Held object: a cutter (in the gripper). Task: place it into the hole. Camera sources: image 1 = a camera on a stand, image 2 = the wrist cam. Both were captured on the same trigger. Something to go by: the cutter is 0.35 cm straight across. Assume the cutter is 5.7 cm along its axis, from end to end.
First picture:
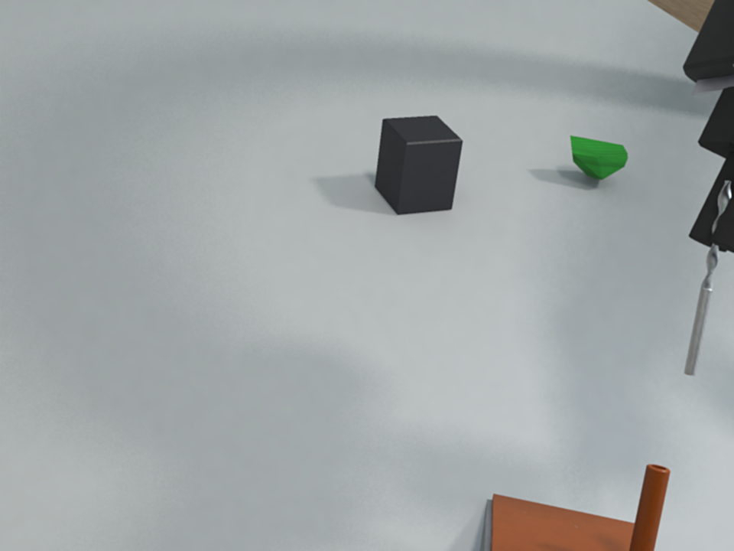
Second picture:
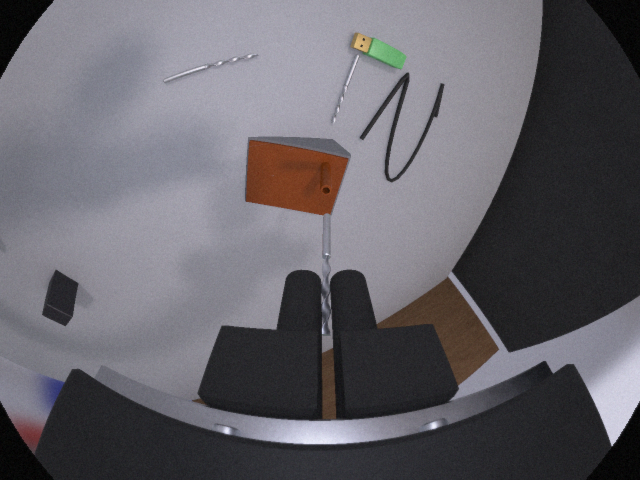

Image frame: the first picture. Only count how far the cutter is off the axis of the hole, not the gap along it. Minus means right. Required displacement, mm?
3.3 mm
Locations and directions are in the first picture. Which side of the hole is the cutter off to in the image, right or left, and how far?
Right, 3.3 mm
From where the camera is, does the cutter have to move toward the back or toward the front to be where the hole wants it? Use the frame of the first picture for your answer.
front
